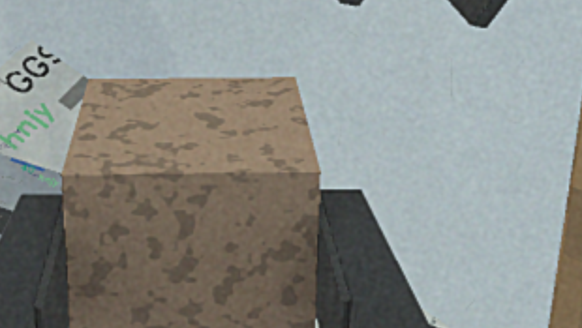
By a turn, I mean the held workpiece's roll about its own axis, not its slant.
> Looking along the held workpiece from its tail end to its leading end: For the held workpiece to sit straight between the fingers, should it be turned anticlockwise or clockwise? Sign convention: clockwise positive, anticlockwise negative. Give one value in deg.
0
